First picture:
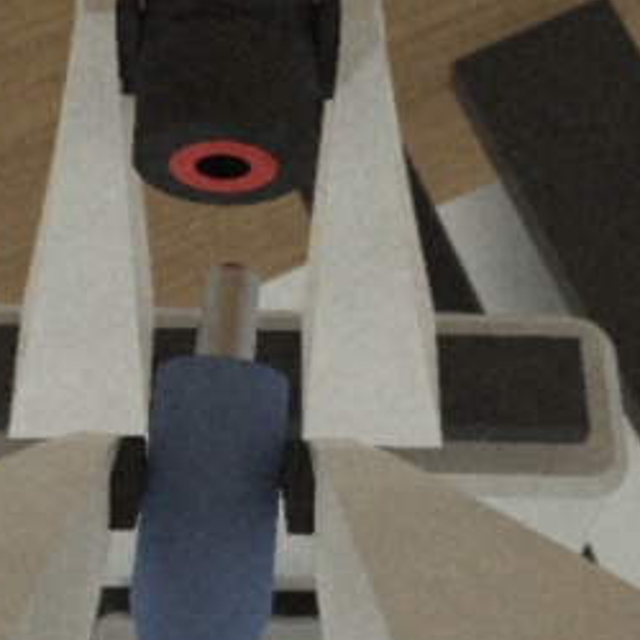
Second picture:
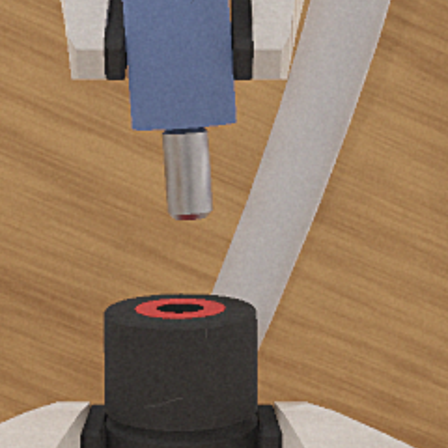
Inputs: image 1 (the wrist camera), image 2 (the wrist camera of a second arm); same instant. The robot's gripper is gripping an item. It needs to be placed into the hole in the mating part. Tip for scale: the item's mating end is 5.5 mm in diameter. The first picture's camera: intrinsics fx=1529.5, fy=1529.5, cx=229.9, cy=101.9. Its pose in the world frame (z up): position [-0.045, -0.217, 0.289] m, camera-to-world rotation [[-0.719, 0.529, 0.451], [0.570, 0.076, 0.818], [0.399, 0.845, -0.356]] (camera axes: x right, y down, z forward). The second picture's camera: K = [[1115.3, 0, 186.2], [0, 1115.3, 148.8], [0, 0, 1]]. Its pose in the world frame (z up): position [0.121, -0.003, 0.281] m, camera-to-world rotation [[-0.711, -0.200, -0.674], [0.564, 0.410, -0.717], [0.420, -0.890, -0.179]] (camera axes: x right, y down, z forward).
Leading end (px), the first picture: [233, 271]
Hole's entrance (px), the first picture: [222, 166]
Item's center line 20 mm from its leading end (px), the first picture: [213, 473]
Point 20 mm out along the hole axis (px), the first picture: [214, 356]
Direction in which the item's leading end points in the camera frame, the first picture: [0.09, -0.86, 0.50]
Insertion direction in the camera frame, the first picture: [0.03, -0.86, 0.50]
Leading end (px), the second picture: [190, 218]
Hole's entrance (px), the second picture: [180, 308]
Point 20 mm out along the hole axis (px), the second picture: [178, 142]
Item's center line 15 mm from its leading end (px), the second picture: [182, 91]
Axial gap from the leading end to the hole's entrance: 11.0 mm
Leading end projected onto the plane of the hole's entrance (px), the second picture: [191, 309]
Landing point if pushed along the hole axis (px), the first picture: [236, 170]
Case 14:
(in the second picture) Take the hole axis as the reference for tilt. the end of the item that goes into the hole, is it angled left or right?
right
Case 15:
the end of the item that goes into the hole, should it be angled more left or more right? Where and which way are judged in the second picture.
left
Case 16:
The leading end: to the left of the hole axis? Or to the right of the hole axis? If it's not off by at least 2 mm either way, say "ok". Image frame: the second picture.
ok
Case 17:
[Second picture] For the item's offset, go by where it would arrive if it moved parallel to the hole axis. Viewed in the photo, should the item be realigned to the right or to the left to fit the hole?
Left
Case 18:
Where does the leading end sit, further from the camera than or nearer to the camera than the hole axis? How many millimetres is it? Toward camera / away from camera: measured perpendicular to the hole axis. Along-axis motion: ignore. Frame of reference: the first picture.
0.7 mm further
